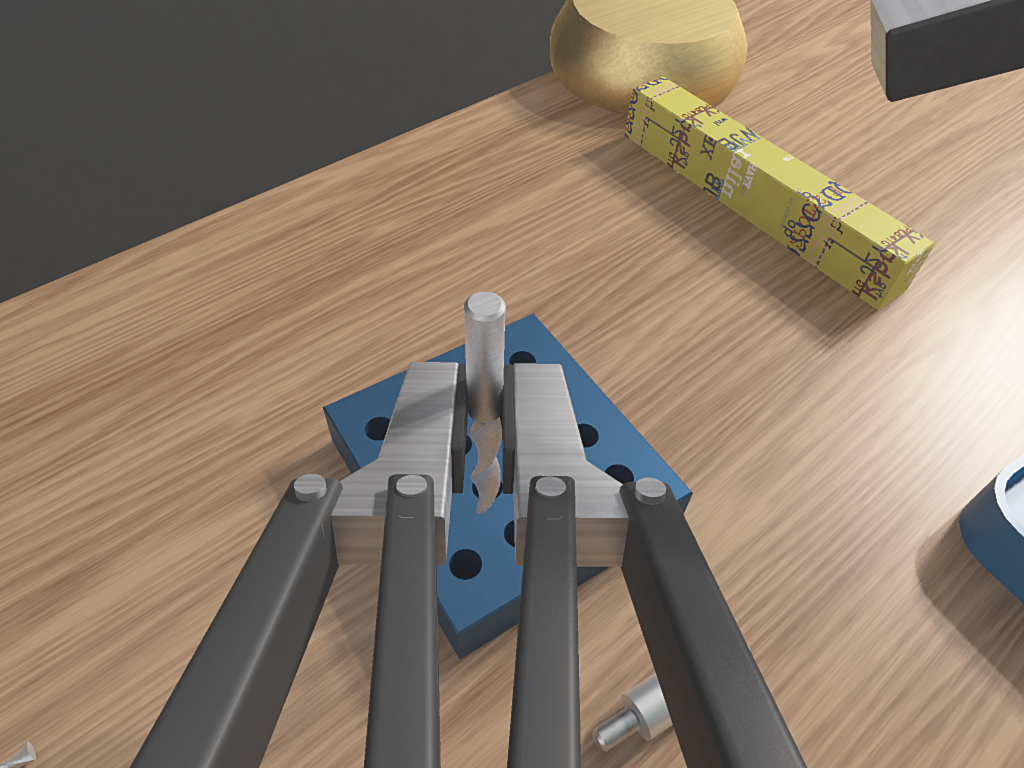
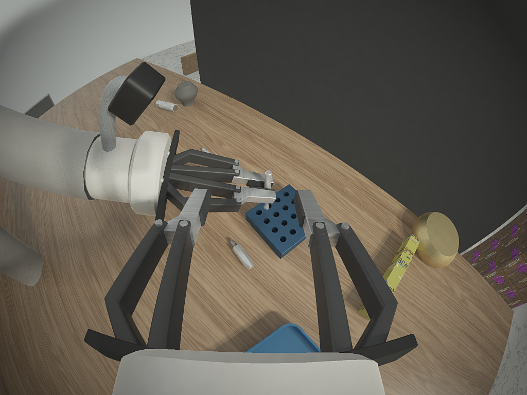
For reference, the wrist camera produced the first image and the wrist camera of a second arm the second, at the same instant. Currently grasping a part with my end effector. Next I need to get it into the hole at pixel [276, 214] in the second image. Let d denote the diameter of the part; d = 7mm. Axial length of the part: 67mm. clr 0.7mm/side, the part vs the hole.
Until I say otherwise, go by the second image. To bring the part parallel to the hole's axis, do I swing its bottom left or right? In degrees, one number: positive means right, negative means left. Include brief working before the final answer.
Bottom at (265, 208)
50 mm back along its center line: (267, 182)
If it were straight, that would be at (267, 183)
The difference has a component of 0.1 px right
At about 0.96 px/mm, that's 0.1 / 0.96 = 0.1 mm
Its tail end leans asin(0.1 / 50) = 0° that way
=> 0
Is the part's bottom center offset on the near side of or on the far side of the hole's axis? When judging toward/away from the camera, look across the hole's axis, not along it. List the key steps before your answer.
The second image: bottom at (265, 208), hole at (276, 214)
The first image: bottom at (485, 502), hole at (487, 487)
Let g be the gap along the axis, d the offset away from the second image's camera, and s the offset to the right in the second image
s ≈ -13.9 mm
In the second image it looks 5.4 mm out along the axis: 0.51 g + 0.86 d + 0.04 s = 5.4
In the first image it looks -0.4 mm across the axis (right is positive): -0.97 d + 0.24 s = -0.4
Solving: g = 16.8 mm, d = -3.0 mm
=> Near side
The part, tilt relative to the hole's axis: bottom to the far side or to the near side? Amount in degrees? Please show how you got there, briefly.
If it were straight, the part would be seen about 32° from end-on
It's seen about 32° from end-on
Its tail end leans 32 - 32 = 0°
=> 0°
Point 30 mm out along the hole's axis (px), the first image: (487, 421)
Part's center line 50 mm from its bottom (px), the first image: (484, 367)
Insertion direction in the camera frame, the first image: [-0.03, 0.62, 0.78]
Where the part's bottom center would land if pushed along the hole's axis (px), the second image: (265, 215)
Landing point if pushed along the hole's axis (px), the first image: (485, 535)
